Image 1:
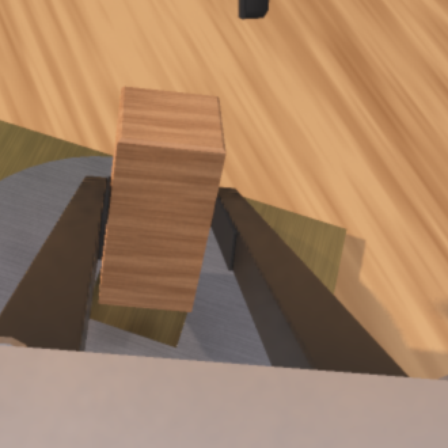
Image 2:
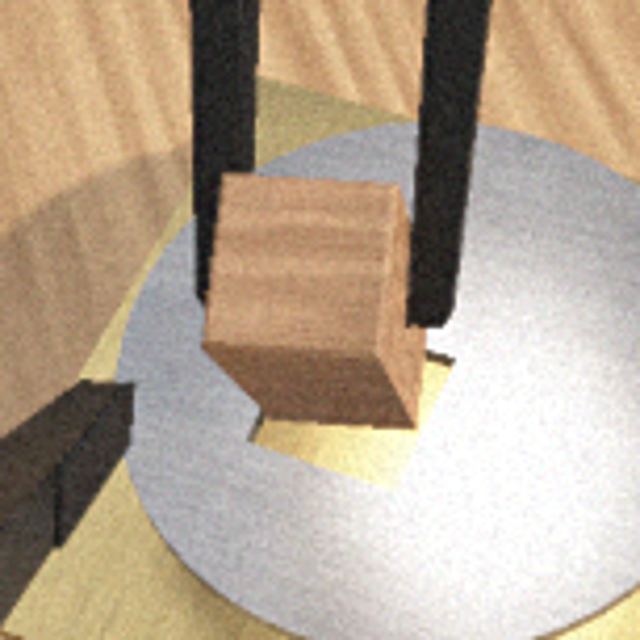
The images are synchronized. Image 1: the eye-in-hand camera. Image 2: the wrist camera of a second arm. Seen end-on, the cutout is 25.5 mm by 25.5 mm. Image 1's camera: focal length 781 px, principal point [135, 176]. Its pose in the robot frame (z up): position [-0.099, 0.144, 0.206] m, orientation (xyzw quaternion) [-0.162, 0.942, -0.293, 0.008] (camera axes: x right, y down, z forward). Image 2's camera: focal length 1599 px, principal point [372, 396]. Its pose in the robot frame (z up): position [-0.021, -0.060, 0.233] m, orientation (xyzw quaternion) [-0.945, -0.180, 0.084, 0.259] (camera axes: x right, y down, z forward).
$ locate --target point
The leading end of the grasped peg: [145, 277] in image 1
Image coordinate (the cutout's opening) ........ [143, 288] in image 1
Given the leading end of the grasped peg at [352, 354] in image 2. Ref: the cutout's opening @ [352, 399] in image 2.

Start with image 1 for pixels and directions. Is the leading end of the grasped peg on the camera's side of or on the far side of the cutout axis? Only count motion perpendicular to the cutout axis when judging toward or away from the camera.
camera's side

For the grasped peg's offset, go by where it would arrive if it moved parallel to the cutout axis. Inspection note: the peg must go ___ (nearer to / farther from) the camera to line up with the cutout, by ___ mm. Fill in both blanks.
Farther from, 1.8 mm

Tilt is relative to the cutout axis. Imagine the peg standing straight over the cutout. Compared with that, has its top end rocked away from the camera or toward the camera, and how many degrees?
Away from the camera, 20 degrees.

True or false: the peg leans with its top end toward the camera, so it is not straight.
False

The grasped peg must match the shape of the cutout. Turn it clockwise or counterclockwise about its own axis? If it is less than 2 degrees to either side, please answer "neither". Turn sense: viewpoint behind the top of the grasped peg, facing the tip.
clockwise

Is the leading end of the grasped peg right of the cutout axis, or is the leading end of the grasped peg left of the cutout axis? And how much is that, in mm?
left, 0.2 mm

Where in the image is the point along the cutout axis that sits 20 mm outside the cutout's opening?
[151, 252]

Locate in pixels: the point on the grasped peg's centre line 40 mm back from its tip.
[166, 146]

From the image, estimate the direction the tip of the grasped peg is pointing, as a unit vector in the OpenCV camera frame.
[-0.11, 0.80, 0.59]

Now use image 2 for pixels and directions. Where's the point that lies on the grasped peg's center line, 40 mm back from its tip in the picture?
[309, 281]

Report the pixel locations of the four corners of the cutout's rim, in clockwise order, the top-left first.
[311, 312], [457, 358], [397, 492], [245, 440]

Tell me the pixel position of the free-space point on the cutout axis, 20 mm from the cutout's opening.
[342, 327]

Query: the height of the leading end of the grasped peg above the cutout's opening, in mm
10.1 mm

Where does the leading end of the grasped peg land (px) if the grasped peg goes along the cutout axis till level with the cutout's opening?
[357, 389]

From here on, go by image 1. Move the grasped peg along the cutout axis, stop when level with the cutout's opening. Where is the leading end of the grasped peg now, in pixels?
[141, 294]

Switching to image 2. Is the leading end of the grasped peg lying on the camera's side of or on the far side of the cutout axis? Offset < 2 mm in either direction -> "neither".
neither

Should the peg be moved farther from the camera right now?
No

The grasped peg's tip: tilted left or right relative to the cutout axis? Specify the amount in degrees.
right, 6 degrees

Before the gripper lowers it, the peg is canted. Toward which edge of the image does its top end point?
Left
